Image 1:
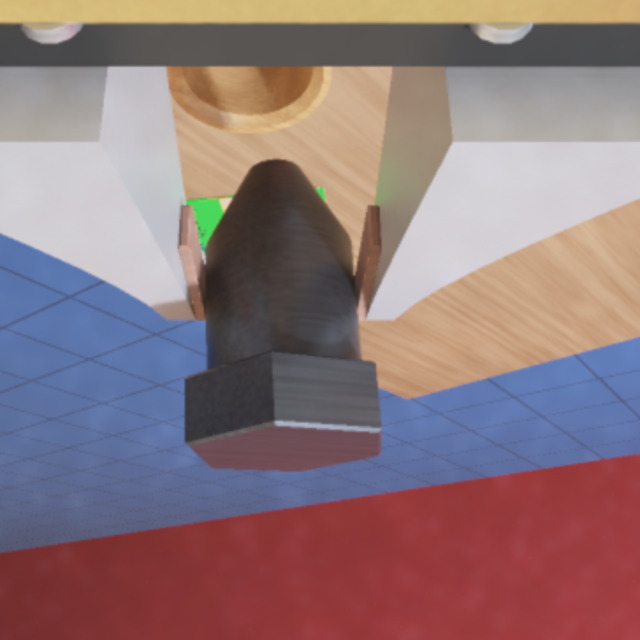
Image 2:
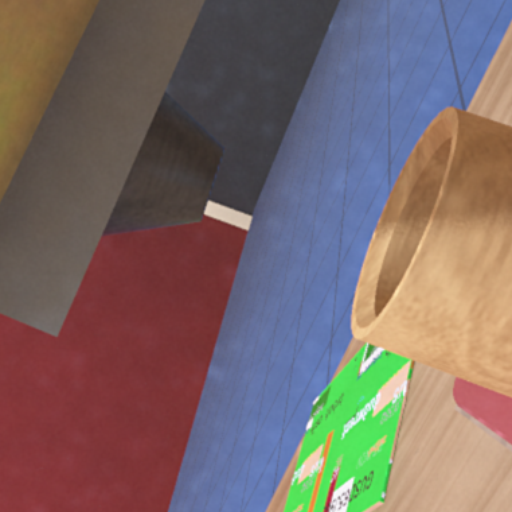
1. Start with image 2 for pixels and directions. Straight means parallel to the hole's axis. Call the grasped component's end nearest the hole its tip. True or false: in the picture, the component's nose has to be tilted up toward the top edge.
False
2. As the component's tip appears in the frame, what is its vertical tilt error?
Tip tilted up
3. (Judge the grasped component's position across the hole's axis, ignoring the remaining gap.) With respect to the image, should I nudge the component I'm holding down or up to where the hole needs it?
up
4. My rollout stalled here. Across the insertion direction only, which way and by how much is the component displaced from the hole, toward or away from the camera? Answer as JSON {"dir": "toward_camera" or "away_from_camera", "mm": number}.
{"dir": "toward_camera", "mm": 4}
